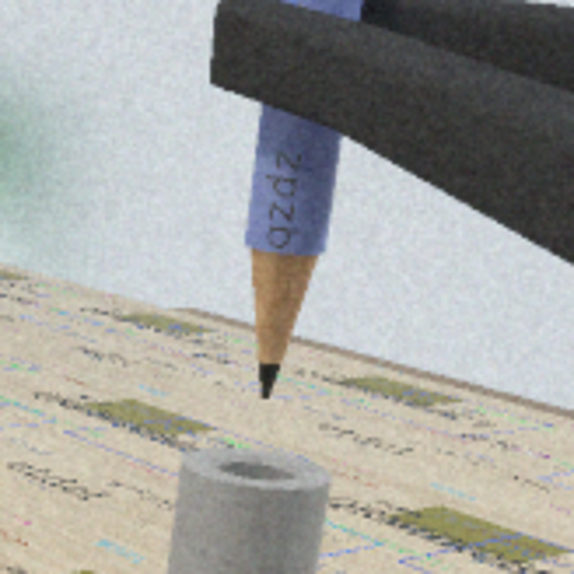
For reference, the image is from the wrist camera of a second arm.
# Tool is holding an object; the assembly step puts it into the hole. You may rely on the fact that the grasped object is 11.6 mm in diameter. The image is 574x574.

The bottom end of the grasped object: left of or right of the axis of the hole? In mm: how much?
0.1 mm left
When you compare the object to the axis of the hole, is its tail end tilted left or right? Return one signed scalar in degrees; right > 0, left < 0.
-1
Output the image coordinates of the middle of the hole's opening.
(256, 467)
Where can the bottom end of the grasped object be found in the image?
(265, 398)
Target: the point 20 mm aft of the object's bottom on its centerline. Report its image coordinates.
(283, 260)
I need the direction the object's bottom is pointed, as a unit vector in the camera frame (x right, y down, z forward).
[-0.08, 0.93, 0.36]
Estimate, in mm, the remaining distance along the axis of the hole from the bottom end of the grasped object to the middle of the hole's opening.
10.5 mm
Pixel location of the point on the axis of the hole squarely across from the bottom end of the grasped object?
(266, 398)
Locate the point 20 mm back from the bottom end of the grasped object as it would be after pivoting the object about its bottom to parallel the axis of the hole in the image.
(284, 260)
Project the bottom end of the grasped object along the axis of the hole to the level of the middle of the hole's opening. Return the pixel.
(255, 467)
